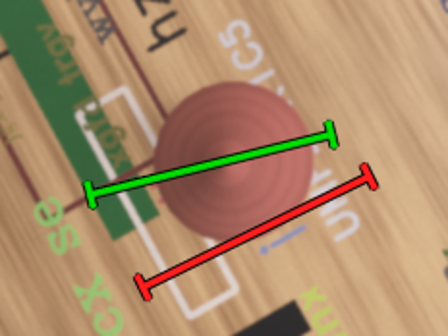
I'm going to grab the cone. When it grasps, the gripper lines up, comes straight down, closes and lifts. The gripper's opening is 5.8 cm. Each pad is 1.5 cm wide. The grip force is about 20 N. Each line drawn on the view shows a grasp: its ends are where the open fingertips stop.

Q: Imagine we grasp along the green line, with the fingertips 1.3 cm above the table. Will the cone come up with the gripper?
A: No.
